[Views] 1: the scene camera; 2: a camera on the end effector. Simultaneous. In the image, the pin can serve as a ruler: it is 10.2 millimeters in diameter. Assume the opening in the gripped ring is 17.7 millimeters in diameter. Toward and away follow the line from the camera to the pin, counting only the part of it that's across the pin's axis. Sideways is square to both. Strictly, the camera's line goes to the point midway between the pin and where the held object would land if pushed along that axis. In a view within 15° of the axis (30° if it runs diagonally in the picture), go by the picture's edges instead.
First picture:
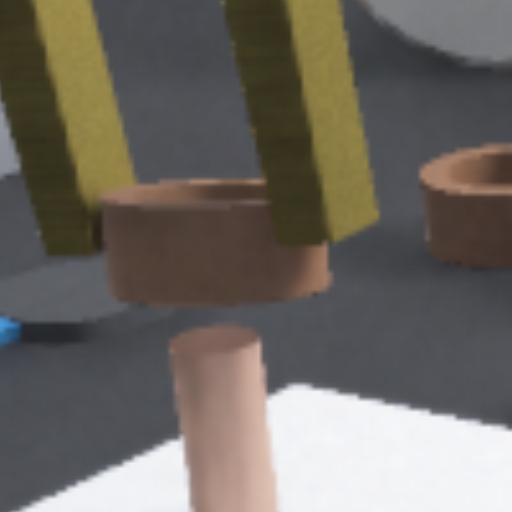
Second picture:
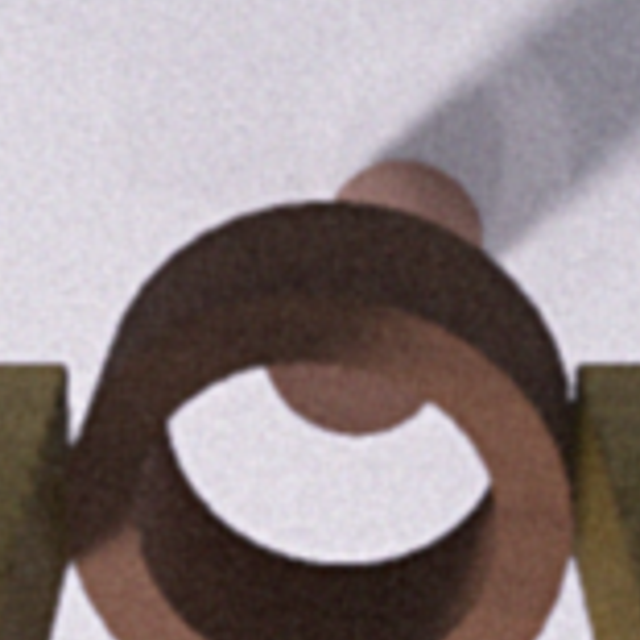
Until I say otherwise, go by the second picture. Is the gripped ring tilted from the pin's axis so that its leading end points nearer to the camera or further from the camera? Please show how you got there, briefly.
Leading end at [336, 416]
10 mm back along its center line: [318, 513]
If it were straight, that would be at [307, 481]
The difference has a component of 25.3 px further from the camera
At about 19.06 px/mm, that's 25.3 / 19.06 = 1.3 mm
Its tail end leans asin(1.3 / 10) = 7° that way, so its leading end points nearer to the camera
=> Nearer
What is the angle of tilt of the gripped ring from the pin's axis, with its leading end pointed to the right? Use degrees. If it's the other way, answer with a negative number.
-6
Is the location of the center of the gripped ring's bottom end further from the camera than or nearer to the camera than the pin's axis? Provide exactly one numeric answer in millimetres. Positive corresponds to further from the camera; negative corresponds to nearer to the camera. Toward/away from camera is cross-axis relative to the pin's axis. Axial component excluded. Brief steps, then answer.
The second picture: leading end at [336, 416], pin at [353, 348]
The first picture: leading end at [219, 290], pin at [214, 340]
Let g be the gap along the axis, d the offset away from the second picture's camera, and s the offset to the right in the second picture
s ≈ 0.6 mm
In the second picture it looks 3.6 mm out along the axis: 0.32 g + 0.95 d - 0.01 s = 3.6
In the first picture it looks 5.7 mm out along the axis: 0.95 g + 0.17 d + 0.28 s = 5.7
Solving: g = 5.5 mm, d = 2.0 mm
=> 2.0
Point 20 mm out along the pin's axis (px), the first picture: [192, 174]
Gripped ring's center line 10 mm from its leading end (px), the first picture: [213, 204]
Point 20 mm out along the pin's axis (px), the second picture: [295, 474]
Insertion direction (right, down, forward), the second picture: [0.15, -0.30, 0.94]
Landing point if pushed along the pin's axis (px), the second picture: [350, 383]
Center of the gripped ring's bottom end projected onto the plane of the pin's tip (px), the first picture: [225, 335]
